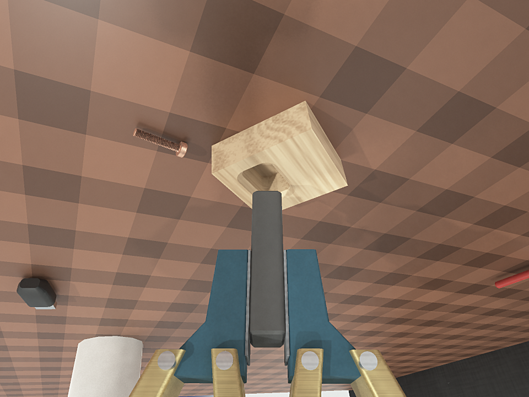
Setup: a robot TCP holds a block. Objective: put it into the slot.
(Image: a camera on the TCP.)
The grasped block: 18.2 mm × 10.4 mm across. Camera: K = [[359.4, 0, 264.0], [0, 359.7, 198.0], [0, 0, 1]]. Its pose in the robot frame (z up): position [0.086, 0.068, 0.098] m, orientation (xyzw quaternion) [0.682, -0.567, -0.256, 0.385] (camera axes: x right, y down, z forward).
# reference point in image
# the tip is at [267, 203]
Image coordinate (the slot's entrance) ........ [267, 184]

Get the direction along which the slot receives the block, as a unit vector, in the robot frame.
[0.00, 0.00, -1.00]

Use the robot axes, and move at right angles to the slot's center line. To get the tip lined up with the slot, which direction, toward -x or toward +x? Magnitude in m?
+x, 0.001 m

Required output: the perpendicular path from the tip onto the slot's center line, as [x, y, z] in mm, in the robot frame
[0.6, -0.7, 0.0]

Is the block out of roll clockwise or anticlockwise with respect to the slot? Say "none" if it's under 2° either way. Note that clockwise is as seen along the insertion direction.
clockwise

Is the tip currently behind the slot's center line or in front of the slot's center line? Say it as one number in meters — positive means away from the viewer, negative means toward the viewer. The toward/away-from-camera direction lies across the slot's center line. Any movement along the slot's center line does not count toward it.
0.000

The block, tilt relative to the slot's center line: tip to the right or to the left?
right

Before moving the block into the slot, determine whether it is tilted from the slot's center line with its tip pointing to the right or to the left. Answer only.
right

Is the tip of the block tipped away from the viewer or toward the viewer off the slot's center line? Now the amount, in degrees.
0°
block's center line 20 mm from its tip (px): [267, 252]
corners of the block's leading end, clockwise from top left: [254, 190], [279, 190], [278, 215], [256, 215]
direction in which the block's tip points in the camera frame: [0.00, -0.82, 0.57]
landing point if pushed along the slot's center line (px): [265, 185]
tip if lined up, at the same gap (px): [269, 202]
